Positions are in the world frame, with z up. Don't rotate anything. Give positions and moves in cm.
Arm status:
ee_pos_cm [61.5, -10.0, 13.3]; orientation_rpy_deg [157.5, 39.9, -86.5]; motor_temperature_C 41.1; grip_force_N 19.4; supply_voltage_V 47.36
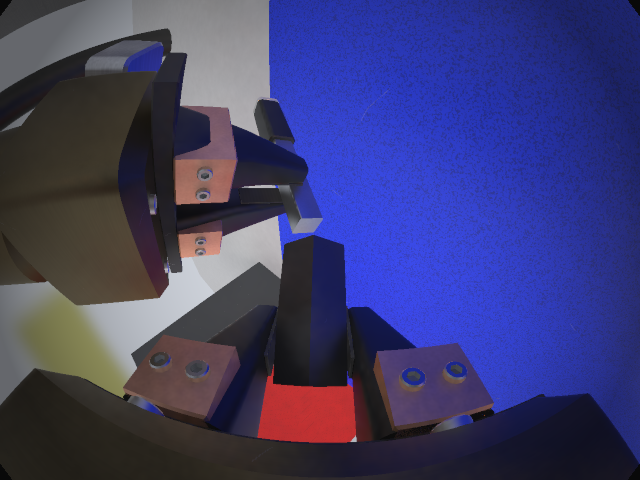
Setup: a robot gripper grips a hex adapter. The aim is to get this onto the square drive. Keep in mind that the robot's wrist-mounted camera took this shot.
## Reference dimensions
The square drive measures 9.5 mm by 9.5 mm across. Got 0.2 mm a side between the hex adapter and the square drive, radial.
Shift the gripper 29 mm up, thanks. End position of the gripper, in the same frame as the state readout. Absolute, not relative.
[61.5, -10.0, 16.2]
